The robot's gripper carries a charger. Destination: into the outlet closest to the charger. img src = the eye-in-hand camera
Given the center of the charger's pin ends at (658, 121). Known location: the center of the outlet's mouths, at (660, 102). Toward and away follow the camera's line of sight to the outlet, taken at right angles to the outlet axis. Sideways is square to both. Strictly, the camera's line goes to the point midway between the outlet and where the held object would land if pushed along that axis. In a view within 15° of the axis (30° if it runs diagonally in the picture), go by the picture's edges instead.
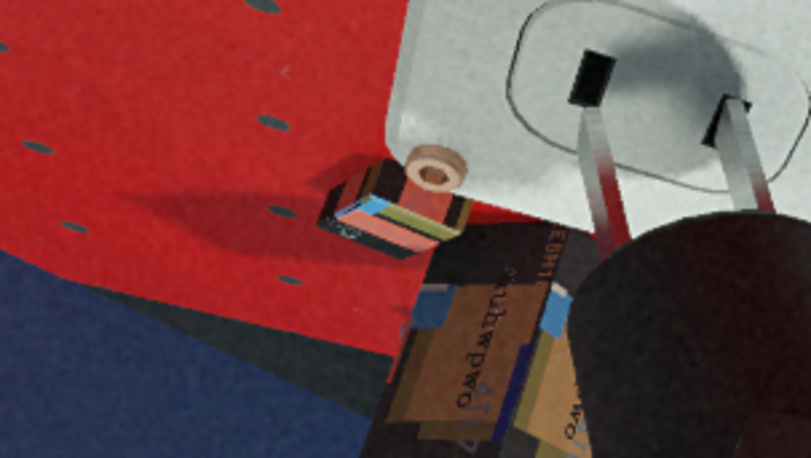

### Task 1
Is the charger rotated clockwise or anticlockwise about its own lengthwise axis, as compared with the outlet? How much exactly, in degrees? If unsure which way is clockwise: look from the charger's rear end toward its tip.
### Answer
7° anticlockwise
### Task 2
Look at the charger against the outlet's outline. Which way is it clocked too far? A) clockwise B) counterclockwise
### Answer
B
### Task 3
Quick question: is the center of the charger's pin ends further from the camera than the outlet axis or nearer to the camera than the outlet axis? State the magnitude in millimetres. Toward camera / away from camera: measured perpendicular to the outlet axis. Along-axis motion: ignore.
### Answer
0.7 mm nearer
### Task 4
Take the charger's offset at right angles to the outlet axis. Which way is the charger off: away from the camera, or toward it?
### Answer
toward
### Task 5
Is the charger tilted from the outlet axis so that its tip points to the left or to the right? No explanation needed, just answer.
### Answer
Left
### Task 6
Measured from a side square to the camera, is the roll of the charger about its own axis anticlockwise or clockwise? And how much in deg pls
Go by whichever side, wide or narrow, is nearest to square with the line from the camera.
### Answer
16° clockwise
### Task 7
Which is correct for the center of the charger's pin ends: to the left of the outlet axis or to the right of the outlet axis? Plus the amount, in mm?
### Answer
0.3 mm right
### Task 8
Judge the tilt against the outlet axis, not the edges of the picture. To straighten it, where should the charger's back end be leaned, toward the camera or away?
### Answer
It should be leaned toward the camera.
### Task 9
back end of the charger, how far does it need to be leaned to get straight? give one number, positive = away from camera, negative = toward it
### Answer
-4°
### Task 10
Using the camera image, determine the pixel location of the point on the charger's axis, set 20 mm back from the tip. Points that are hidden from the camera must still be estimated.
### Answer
(708, 307)
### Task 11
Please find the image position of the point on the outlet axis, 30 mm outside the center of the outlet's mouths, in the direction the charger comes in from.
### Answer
(590, 369)
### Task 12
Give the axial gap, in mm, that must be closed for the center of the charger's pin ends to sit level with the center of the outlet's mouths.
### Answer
2.9 mm
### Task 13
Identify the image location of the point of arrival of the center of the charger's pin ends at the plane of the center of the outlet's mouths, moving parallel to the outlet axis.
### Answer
(664, 98)
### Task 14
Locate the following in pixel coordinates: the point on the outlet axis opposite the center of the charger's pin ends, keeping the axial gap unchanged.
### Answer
(654, 125)
